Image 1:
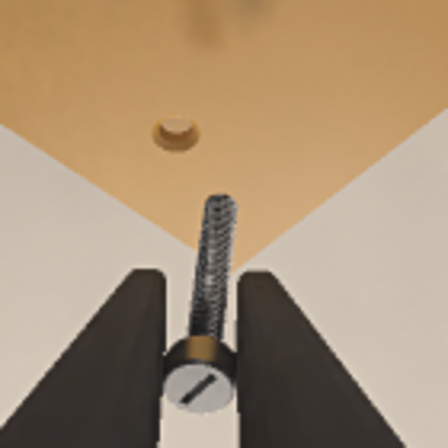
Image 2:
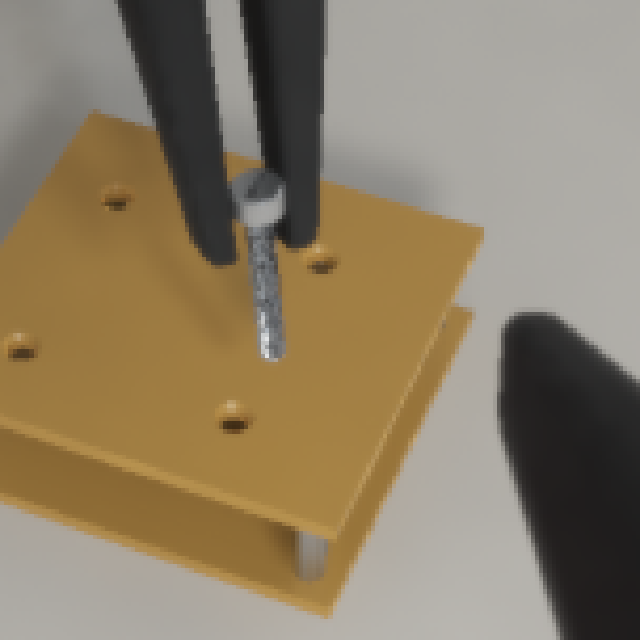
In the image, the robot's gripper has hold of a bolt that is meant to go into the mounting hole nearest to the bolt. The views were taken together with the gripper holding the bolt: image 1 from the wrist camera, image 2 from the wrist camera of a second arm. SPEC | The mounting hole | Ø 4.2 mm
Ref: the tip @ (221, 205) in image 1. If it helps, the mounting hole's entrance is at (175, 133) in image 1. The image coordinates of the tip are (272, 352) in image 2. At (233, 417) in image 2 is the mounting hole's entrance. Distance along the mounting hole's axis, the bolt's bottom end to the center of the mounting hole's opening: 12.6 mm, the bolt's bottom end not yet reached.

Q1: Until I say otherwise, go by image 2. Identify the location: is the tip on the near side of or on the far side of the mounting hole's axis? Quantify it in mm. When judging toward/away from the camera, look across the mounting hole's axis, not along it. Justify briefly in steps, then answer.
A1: Image 2: tip at (272, 352), mounting hole at (233, 417)
Image 1: tip at (221, 205), mounting hole at (175, 133)
Let g be the gap along the axis, d the offset away from image 2's camera, and s the offset to the right in image 2
s ≈ 5.2 mm
In image 2 it looks 9.4 mm out along the axis: 0.64 g + 0.77 d - 0.01 s = 9.4
In image 1 it looks 8.0 mm out along the axis: 0.64 g - 0.73 d + 0.24 s = 8.0
Solving: g = 12.6 mm, d = 1.8 mm
=> far side, 1.8 mm

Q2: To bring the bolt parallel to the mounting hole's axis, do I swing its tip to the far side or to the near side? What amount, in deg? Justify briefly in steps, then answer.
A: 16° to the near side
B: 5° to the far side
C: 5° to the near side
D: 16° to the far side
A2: If it were straight, the bolt would be seen about 41° from end-on
It's seen about 46° from end-on
Its tail end leans 46 - 41 = 5° to the far side, so its tip points to the near side
=> B

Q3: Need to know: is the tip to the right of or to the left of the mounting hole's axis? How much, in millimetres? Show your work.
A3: Tip at (272, 352), mounting hole at (233, 417)
Gap along the axis ≈ 12.6 mm
Pushed straight in, it lands at (270, 409)
Its miss has a component of 35.9 px right
Scale that way ≈ 6.87 px/mm
Offset = 35.9 / 6.87 = 5.2 mm
=> right, 5.2 mm

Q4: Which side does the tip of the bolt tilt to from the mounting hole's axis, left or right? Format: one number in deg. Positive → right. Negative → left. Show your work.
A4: Tip at (272, 352)
30 mm back along its center line: (256, 192)
If it were straight, that would be at (278, 203)
The difference has a component of 22.7 px left
At about 7.55 px/mm, that's 22.7 / 7.55 = 3.0 mm
Its tail end leans asin(3.0 / 30) = 6° that way, so its tip points right
=> 6
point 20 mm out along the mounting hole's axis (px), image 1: (171, 249)
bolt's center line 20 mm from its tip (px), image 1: (207, 317)
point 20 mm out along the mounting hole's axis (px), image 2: (236, 325)
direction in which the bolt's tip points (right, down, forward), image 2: [0.10, 0.70, 0.70]
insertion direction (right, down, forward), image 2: [0.00, 0.65, 0.76]
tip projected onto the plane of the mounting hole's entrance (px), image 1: (221, 135)
